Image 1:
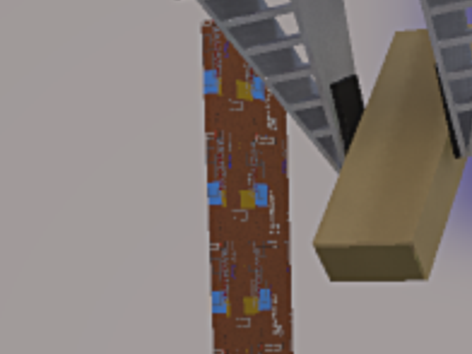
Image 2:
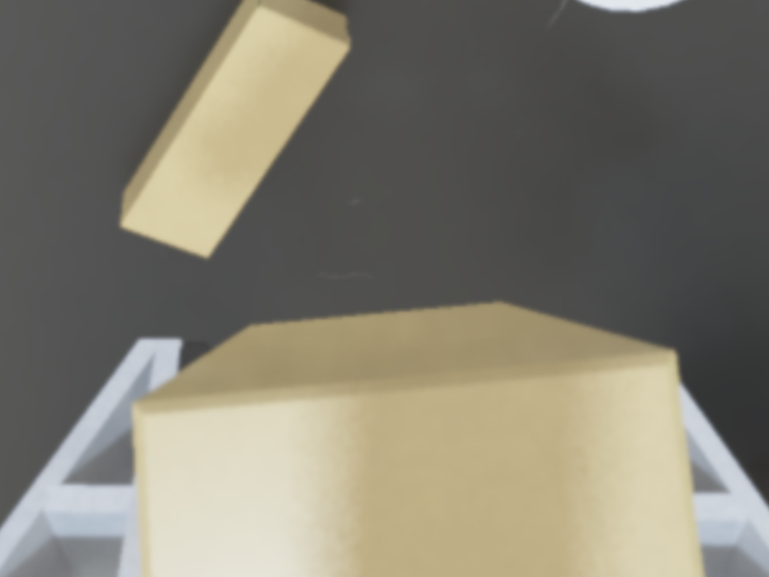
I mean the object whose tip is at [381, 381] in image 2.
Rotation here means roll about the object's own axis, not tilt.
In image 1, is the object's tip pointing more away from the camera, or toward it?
Toward

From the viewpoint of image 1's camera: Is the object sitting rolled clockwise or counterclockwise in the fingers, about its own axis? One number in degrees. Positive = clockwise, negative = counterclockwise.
5.8

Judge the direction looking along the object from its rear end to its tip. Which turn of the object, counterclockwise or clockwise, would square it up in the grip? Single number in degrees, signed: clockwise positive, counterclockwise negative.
5.8

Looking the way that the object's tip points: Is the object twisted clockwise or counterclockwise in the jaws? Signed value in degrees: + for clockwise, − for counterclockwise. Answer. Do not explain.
-5.8
